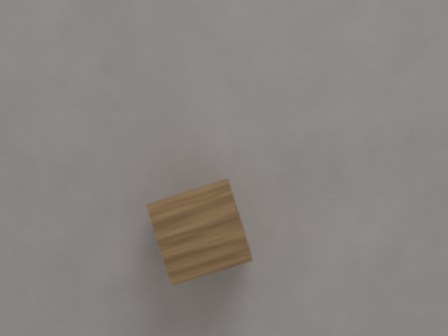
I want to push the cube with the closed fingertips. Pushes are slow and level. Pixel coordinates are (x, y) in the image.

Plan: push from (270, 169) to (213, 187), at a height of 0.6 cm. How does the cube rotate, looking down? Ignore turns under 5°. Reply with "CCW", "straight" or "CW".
CCW
